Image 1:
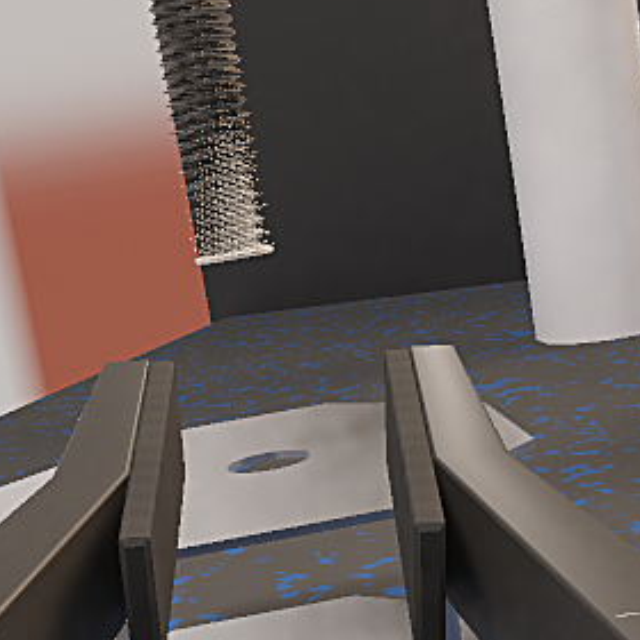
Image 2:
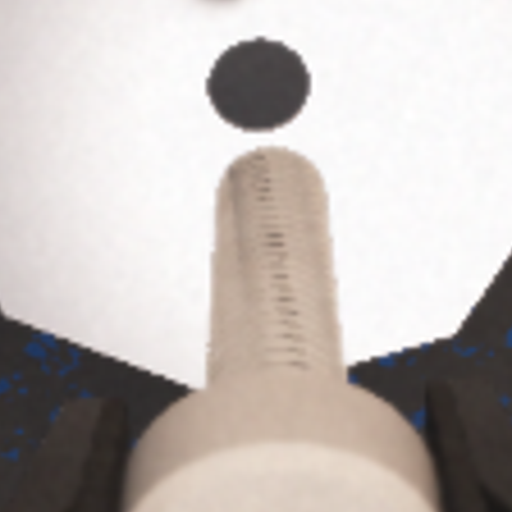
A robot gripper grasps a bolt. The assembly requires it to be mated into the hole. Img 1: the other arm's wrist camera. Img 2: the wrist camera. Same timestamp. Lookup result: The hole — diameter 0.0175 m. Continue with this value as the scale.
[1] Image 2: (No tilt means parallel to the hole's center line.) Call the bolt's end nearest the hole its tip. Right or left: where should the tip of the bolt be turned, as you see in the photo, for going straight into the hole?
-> left
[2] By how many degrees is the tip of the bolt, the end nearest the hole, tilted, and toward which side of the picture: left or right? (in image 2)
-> 2° to the right
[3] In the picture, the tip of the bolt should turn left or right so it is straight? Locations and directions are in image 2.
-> left
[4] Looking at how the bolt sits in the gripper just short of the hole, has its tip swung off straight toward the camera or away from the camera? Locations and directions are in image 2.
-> Its tip has swung 2° away from the camera.
